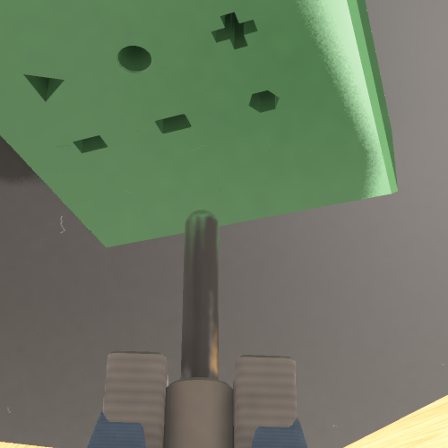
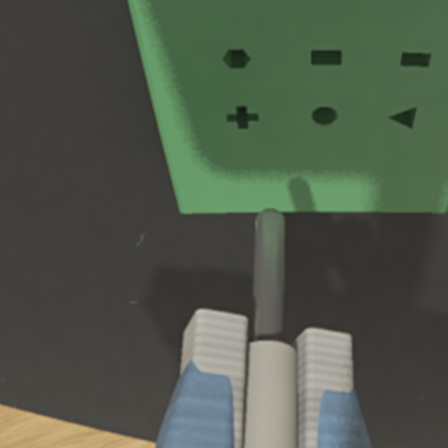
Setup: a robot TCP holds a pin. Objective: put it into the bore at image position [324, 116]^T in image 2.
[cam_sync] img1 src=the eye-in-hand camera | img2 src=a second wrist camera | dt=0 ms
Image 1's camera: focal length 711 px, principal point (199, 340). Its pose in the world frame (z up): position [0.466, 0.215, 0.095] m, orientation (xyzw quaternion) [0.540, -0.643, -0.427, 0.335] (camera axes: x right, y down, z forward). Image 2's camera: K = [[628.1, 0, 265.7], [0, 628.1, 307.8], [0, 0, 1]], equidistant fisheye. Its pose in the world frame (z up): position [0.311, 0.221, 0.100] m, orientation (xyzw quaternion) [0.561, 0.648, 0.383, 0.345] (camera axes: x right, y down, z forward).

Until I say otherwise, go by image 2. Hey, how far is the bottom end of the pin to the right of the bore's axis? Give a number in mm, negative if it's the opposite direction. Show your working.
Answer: Tip at (270, 211), bore at (324, 116)
Gap along the axis ≈ 25.7 mm
Pushed straight in, it lands at (272, 99)
Its miss has a component of 51.5 px to the left
Scale that way ≈ 5.44 px/mm
Offset = 51.5 / 5.44 = 9.5 mm
=> -9.5
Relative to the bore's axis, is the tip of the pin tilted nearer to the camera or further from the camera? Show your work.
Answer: Tip at (270, 211)
30 mm back along its center line: (266, 390)
If it were straight, that would be at (267, 393)
The difference has a component of 2.9 px nearer to the camera
At about 2.65 px/mm, that's 2.9 / 2.65 = 1.1 mm
Its tail end leans asin(1.1 / 30) = 2° that way, so its tip points further from the camera
=> further
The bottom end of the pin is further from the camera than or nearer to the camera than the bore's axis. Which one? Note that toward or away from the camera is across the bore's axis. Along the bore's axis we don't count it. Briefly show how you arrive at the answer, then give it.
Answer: Image 2: tip at (270, 211), bore at (324, 116)
Image 1: tip at (201, 212), bore at (134, 59)
Let g be the gap along the axis, d the offset away from image 2's camera, and s the offset to the right in image 2
s ≈ -9.5 mm
In image 2 it looks 14.3 mm out along the axis: 0.7 g + 0.71 d + 0.04 s = 14.3
In image 1 it looks 17.5 mm out along the axis: 0.7 g - 0.61 d + 0.36 s = 17.5
Solving: g = 25.8 mm, d = -4.7 mm
=> nearer
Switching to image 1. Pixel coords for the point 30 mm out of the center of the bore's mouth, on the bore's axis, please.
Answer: (119, 234)
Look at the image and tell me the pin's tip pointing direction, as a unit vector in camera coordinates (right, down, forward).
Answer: [0.01, -0.92, 0.38]
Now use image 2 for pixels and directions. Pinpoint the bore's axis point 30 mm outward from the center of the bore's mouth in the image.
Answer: (331, 250)
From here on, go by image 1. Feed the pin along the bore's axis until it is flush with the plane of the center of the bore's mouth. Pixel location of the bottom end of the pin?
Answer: (206, 65)
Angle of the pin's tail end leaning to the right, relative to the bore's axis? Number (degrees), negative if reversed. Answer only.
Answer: +1
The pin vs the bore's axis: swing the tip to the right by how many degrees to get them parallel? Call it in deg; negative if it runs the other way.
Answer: +1
